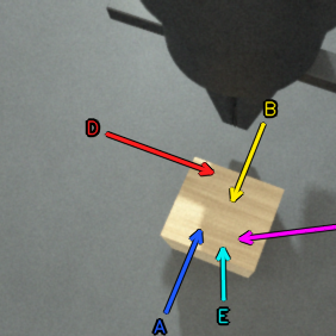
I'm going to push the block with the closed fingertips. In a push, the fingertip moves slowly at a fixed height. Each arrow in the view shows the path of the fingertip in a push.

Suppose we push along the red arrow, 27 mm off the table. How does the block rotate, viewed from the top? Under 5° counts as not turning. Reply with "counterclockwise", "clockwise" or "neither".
clockwise
